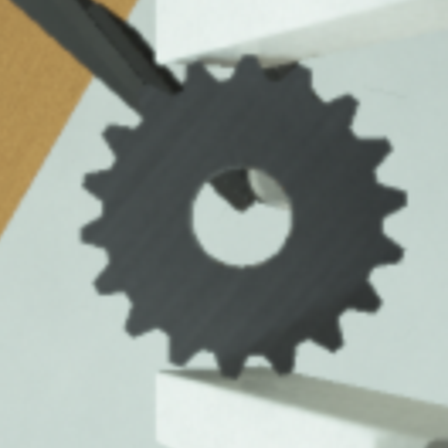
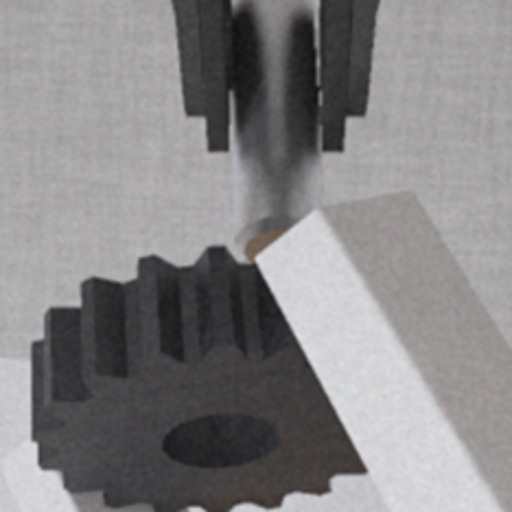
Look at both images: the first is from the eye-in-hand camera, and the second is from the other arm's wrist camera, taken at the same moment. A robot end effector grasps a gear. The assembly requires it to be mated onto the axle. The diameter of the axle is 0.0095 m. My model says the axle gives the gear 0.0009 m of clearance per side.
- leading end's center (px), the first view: (241, 217)
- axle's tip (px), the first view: (287, 172)
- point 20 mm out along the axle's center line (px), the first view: (284, 178)
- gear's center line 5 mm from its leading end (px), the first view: (240, 217)
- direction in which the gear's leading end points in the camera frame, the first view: [0.17, 0.00, 0.98]
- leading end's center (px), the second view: (213, 352)
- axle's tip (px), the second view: (281, 250)
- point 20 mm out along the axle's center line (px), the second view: (287, 428)
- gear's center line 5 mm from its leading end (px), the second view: (217, 397)
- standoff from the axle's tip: 11 mm
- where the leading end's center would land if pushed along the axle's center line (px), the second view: (213, 255)
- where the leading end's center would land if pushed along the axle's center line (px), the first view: (246, 211)

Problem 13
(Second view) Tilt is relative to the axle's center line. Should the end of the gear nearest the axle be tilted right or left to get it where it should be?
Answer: right

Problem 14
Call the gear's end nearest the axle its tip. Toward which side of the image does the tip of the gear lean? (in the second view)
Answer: Left

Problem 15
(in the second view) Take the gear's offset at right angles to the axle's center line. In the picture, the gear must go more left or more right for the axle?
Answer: More right

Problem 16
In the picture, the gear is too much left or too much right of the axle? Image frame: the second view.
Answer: Too much left

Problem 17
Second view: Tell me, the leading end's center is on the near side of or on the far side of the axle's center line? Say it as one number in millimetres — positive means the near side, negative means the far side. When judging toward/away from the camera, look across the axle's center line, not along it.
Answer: -1

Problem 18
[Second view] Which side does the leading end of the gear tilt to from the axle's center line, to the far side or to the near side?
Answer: far side

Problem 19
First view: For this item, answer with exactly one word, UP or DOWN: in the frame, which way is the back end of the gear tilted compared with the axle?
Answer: UP

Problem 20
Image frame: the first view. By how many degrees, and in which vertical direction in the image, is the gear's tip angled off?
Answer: 3.8° down

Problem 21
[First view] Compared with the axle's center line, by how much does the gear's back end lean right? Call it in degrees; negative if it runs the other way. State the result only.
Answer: 1.7

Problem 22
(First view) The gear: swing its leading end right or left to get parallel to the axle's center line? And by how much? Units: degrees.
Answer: right, 1.7 degrees
